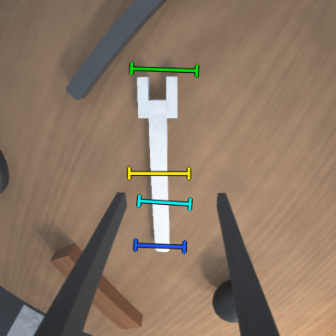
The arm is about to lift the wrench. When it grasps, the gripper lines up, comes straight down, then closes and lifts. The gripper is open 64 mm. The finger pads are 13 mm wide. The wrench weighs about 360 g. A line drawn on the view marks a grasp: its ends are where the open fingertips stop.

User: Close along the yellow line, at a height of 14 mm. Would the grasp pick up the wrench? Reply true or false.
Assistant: false
